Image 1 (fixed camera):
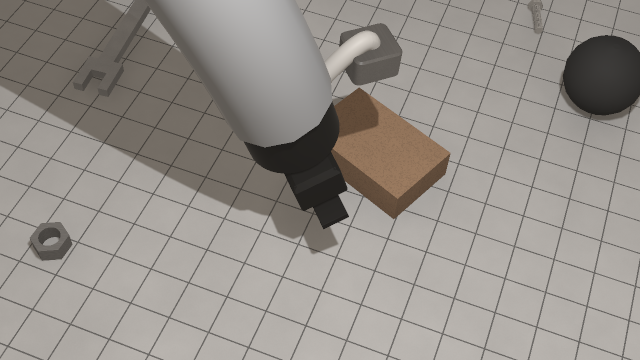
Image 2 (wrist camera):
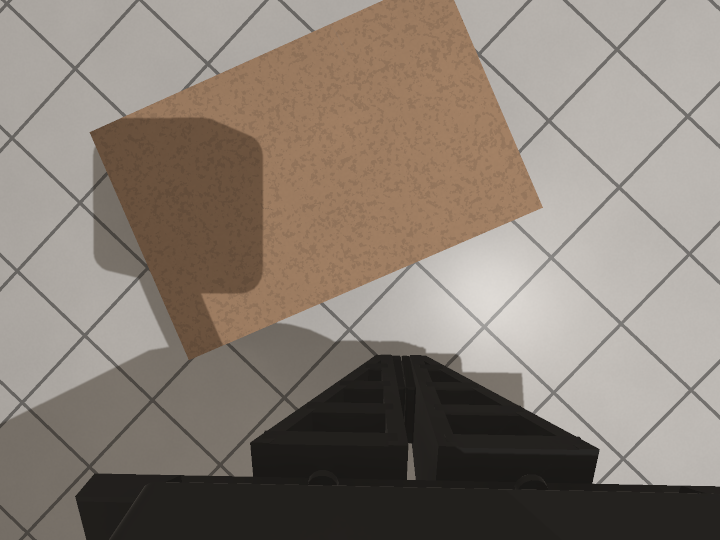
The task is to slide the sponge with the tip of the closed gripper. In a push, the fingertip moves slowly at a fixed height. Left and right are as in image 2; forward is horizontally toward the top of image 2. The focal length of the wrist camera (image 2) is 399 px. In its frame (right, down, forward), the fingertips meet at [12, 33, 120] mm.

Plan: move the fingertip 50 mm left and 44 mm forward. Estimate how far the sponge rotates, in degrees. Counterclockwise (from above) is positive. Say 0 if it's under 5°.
-34

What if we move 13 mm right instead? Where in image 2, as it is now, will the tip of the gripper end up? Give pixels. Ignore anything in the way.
[442, 381]

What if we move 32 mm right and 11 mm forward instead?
[506, 343]
